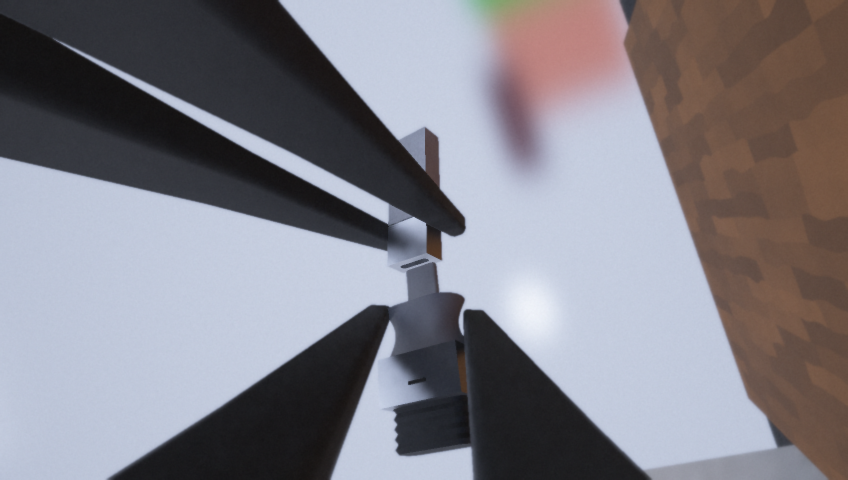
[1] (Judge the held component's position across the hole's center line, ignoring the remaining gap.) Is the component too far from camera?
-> No
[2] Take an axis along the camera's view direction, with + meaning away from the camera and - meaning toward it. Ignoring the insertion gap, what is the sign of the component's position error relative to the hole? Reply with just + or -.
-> -
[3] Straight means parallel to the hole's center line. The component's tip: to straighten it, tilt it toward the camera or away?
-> Toward, by 4.1°.
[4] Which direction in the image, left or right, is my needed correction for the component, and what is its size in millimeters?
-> Left, 2 mm
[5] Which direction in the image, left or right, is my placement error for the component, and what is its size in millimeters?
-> Right, 2 mm
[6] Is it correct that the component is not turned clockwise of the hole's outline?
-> No
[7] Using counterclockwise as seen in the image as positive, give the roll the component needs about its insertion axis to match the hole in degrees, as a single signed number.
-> 8.5
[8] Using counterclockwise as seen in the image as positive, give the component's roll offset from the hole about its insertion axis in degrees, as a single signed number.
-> -8.5
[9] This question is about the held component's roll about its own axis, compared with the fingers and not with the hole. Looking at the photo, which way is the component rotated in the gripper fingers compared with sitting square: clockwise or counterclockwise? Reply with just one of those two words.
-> counterclockwise
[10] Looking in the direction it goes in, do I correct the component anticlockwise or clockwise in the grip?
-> clockwise
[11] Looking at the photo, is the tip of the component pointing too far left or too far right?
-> It's pointing too far left.
